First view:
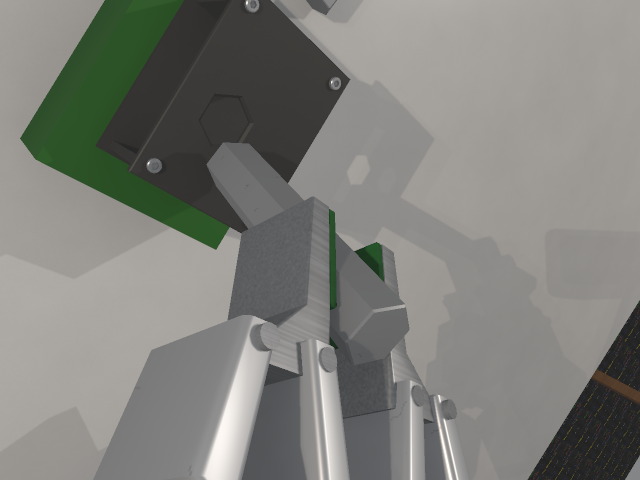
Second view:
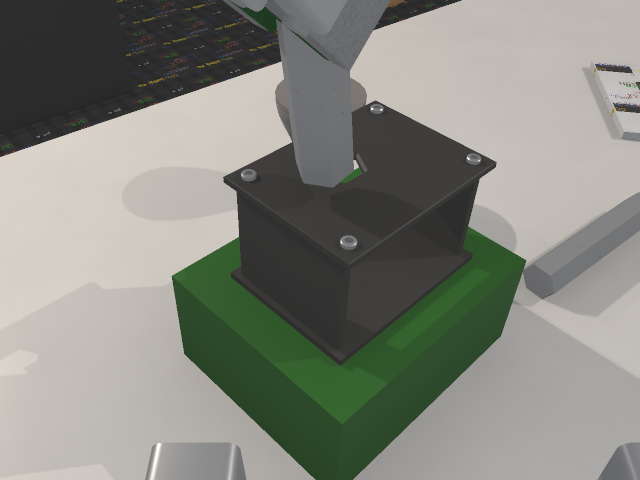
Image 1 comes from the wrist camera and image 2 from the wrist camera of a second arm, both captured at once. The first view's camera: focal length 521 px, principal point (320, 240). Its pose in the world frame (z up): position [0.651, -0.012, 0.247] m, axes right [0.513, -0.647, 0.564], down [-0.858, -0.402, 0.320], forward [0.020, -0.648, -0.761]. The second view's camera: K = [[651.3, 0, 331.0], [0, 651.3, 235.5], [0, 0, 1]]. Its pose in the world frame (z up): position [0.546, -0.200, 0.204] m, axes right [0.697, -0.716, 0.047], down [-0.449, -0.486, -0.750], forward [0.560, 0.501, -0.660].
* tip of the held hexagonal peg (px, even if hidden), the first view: (231, 164)
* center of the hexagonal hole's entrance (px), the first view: (227, 121)
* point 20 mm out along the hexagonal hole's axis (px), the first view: (255, 131)
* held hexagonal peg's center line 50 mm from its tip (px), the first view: (302, 246)
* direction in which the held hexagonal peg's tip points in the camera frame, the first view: [-0.48, -0.53, 0.70]
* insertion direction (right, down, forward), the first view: [-0.56, -0.32, 0.76]
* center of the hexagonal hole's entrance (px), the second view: (336, 164)
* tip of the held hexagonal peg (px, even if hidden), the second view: (324, 167)
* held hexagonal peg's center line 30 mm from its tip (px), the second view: (317, 87)
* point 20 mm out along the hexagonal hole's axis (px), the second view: (340, 108)
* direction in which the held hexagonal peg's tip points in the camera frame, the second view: [0.06, 0.60, 0.80]
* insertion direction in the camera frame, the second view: [-0.05, 0.75, 0.66]
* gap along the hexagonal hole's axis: 7.3 mm
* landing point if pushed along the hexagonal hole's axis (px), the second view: (323, 187)
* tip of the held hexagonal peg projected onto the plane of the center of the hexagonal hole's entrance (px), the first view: (222, 159)
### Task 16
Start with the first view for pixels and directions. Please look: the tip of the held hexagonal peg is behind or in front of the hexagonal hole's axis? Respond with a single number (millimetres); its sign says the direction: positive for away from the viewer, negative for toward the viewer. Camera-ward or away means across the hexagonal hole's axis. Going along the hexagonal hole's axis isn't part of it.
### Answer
3.3
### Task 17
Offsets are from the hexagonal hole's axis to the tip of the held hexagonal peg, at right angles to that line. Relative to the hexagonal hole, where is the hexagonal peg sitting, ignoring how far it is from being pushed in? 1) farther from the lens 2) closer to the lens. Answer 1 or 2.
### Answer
1
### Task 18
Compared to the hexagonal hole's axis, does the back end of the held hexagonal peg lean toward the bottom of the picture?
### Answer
yes
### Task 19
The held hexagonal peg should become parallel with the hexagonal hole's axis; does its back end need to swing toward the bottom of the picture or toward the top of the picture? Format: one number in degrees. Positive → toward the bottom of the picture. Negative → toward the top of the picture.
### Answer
-13
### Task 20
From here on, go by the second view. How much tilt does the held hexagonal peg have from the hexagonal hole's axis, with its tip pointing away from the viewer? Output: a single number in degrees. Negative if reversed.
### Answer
12
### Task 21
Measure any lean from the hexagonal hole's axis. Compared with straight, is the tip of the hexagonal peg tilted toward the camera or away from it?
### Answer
The tip is tilted 12° away from the camera.
